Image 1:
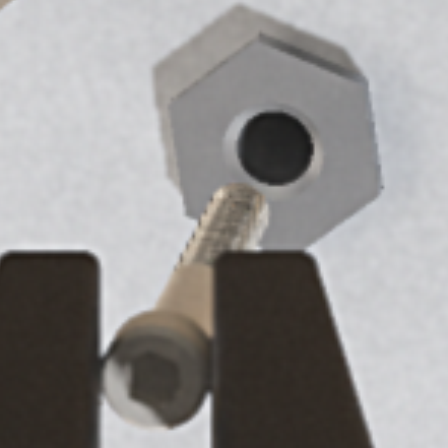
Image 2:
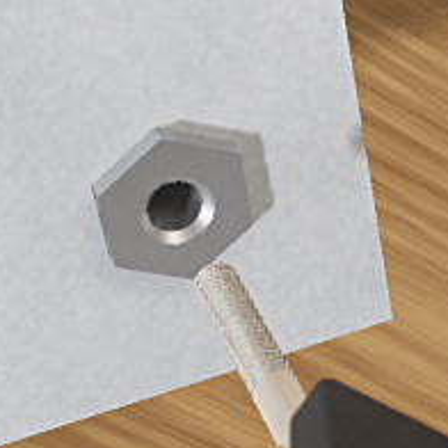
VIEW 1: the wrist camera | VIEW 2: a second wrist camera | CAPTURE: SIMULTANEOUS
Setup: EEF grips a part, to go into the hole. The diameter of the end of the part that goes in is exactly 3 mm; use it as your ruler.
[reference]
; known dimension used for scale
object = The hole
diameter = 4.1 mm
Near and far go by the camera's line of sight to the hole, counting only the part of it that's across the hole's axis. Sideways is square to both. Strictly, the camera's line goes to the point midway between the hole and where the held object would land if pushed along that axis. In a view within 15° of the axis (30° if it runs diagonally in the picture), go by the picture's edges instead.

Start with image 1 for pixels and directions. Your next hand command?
It's lined up and straight, so push it straight in.
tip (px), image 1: (239, 210)
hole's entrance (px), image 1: (273, 151)
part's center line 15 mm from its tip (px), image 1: (190, 307)
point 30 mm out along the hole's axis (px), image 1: (177, 341)
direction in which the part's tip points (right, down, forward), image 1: [0.17, -0.21, 0.96]
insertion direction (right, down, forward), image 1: [0.17, -0.21, 0.96]
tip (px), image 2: (216, 280)
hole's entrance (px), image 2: (177, 210)
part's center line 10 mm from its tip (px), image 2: (260, 362)
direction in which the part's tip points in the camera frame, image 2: [-0.32, -0.55, 0.77]
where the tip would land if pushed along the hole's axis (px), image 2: (176, 206)
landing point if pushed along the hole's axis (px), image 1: (267, 155)
